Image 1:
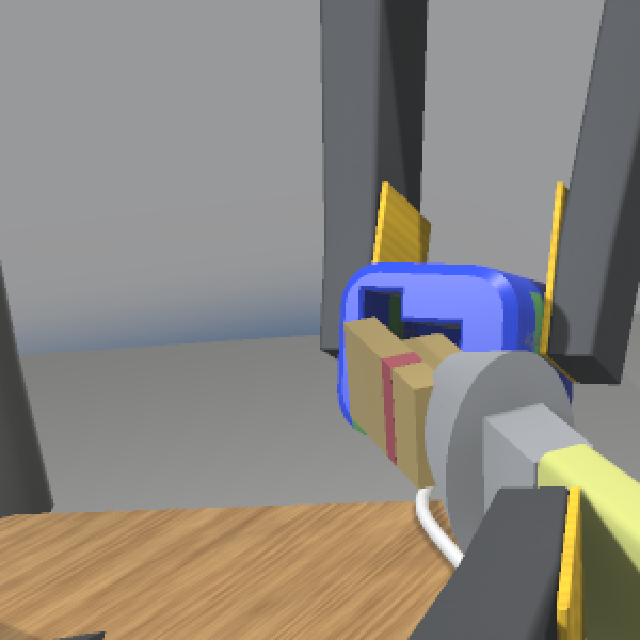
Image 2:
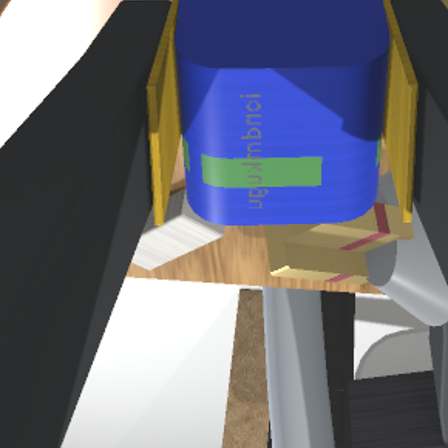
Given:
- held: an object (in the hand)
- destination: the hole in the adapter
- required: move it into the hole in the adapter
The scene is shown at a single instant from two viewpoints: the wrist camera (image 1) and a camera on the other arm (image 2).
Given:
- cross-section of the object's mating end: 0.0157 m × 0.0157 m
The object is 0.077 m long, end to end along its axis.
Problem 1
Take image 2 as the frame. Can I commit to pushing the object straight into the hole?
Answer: Not yet. Swing the object's back end 46° left and 34° closer to the camera, pivoting on its tip. Twist it 5° clockwise, as seen from its back end. Move the object 4.4 mm left and 2.8 mm closer to the camera. Then push it straight in.
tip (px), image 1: [393, 358]
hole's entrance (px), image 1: [409, 344]
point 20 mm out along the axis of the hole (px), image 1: [353, 338]
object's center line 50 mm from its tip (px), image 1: [552, 507]
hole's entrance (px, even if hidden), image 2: [268, 172]
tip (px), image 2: [292, 221]
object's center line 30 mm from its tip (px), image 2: [394, 237]
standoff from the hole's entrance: 15.3 mm
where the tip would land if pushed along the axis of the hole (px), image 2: [293, 161]
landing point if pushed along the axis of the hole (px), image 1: [433, 361]
